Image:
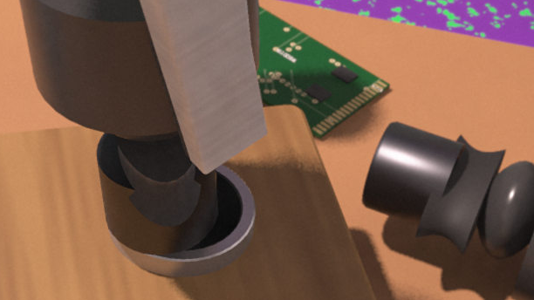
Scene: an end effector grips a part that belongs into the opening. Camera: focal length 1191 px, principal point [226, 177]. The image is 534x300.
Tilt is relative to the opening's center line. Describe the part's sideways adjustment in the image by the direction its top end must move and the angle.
Right, 5°
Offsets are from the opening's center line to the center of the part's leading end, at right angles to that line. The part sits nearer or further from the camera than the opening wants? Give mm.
Nearer, 4.8 mm.
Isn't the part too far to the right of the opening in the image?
No
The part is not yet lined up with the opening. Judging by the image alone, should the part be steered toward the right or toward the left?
Toward the right
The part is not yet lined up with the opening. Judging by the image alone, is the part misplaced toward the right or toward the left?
Toward the left
